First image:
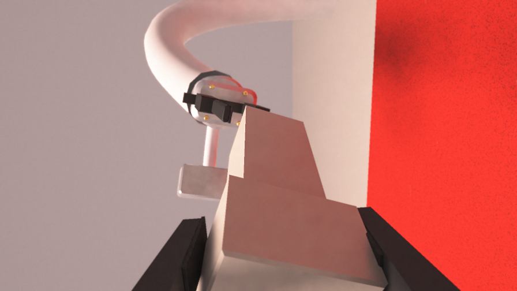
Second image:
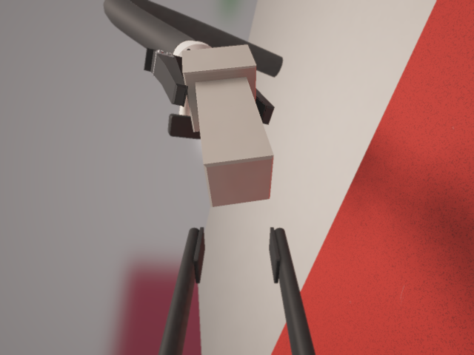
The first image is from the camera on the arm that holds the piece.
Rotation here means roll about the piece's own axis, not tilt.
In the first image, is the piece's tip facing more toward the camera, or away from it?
Away

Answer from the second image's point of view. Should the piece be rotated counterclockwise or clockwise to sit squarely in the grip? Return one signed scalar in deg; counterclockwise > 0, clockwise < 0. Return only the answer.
-22
